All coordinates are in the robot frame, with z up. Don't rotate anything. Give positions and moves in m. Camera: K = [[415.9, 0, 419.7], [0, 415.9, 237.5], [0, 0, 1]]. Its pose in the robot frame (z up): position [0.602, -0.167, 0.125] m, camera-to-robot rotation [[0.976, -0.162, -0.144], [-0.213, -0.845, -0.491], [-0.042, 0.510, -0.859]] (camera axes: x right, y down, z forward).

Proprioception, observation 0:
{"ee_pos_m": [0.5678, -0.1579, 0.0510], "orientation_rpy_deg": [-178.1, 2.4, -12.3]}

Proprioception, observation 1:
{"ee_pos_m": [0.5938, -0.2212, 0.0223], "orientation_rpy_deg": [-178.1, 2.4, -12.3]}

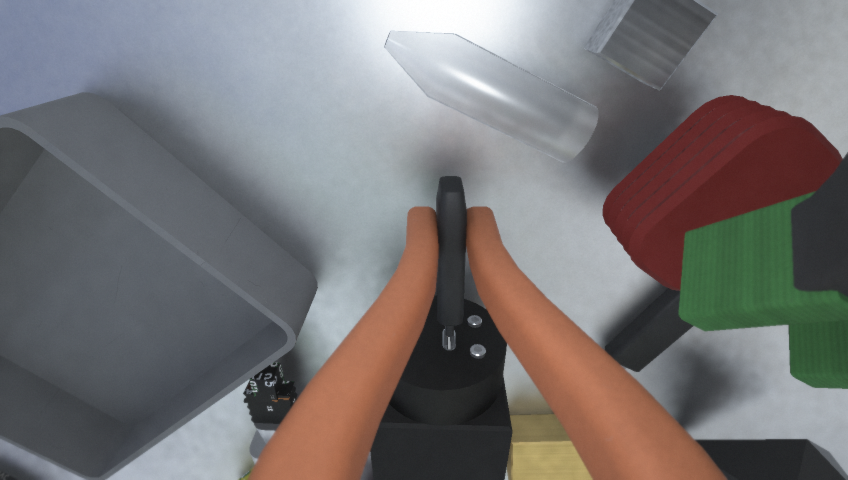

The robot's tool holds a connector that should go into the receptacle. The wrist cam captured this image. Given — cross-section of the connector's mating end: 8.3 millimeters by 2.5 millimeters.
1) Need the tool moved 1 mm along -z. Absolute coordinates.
[0.5938, -0.2212, 0.0213]

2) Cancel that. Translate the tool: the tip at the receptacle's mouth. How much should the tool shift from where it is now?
[-0.0006, -0.0030, 0.0014]

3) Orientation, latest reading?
[-178.1, 2.4, -12.3]
